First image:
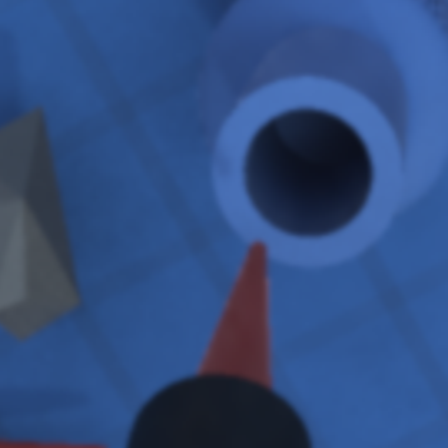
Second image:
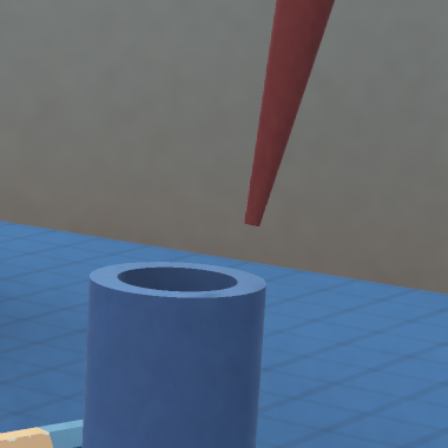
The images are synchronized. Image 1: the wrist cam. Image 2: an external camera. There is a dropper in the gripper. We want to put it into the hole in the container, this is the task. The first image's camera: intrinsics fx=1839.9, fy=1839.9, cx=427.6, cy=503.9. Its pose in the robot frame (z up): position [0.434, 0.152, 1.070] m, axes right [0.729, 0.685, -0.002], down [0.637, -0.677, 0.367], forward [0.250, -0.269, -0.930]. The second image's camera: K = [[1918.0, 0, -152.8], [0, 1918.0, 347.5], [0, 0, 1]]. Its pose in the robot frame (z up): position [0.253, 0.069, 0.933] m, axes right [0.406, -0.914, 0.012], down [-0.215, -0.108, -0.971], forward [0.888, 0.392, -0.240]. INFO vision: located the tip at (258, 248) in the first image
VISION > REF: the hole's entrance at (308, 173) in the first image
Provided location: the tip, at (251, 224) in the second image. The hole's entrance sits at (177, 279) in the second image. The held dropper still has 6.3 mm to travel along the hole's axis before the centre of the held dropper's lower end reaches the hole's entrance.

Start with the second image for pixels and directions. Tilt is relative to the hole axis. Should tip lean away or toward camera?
away
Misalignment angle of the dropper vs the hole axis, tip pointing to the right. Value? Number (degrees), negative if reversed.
-10
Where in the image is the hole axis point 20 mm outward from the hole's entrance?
(187, 90)
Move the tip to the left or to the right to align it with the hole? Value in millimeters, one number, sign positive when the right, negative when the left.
-7.4
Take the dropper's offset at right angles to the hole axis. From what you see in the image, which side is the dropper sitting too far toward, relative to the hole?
The right
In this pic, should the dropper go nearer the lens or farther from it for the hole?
Farther
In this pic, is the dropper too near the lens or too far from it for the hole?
Too near
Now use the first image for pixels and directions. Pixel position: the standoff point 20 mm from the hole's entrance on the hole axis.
(293, 219)
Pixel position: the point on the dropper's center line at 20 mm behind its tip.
(240, 347)
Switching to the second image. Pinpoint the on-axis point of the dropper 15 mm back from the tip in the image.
(285, 82)
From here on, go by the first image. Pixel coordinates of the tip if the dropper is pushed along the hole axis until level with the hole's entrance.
(264, 233)
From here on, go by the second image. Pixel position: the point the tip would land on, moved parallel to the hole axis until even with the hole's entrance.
(248, 284)
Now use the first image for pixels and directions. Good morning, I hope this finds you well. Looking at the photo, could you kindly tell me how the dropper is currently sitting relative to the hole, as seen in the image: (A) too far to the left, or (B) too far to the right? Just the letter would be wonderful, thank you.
A
